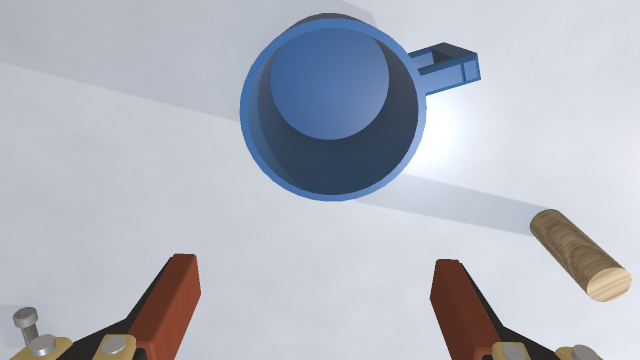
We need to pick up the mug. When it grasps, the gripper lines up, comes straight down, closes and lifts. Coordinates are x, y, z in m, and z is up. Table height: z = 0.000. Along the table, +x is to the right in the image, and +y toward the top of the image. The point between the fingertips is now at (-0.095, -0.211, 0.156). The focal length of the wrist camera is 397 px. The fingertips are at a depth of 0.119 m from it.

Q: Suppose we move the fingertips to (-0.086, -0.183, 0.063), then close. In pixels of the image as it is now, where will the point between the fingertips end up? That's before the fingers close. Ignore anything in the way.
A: (336, 109)

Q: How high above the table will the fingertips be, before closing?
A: 0.063 m

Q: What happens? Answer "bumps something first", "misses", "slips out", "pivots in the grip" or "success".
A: bumps something first

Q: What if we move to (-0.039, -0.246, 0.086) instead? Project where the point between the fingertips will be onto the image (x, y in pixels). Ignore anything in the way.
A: (429, 244)

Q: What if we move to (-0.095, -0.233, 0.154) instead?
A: (316, 328)

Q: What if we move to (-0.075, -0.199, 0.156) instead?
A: (384, 244)
